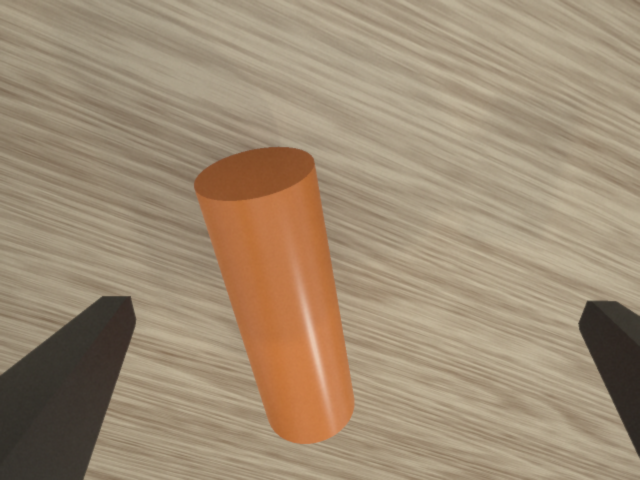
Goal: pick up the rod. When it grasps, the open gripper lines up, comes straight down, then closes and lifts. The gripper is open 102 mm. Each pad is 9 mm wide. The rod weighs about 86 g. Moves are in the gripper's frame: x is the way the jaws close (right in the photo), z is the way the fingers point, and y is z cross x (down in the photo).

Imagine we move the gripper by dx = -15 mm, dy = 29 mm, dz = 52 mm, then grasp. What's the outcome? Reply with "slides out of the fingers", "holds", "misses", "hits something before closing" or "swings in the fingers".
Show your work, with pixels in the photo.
Open fingertips: (152, 275) and (446, 278)
Their height above the table: 9 mm
Way in: clear.
The fingers overlap it by 26 mm from their tips.
Width at the pads: 36 mm
Once gripped, the pads press on it about 5° from head-on.
Weight: about 86 g
Center of mass: (287, 306), 7 mm horizontally from the middle of where it's gripped
The pads can hold that.
Answer: holds
